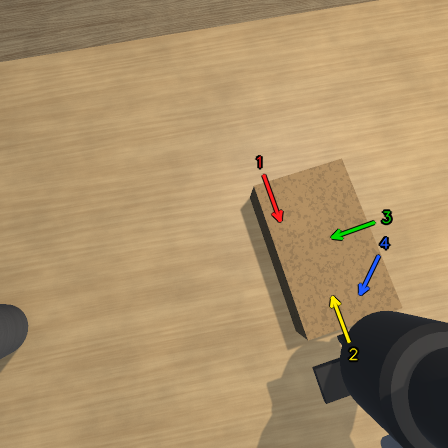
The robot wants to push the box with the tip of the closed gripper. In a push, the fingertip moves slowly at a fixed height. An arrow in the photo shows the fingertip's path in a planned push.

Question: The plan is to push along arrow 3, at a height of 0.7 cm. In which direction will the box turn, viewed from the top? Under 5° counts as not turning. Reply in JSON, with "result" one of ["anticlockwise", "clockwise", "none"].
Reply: {"result": "none"}
